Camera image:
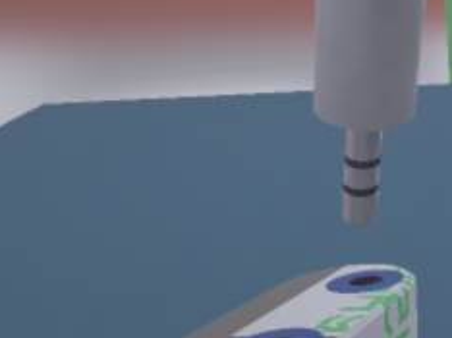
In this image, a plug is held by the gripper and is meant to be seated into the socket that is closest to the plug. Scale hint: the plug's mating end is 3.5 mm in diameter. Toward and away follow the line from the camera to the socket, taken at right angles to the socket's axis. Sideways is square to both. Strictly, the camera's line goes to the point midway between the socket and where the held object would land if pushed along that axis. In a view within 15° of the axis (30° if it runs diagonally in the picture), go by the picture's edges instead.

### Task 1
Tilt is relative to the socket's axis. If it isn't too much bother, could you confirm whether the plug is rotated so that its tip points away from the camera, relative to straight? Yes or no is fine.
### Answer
Yes
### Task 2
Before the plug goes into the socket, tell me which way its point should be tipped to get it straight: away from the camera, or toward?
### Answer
Toward
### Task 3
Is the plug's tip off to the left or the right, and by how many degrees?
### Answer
The left, 4°
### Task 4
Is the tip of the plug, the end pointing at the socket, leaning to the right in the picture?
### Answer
No
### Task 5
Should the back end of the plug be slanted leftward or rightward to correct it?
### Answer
It should be slanted leftward.
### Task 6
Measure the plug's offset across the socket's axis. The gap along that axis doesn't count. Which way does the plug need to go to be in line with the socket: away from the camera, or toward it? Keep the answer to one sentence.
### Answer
It needs to go away from the camera.
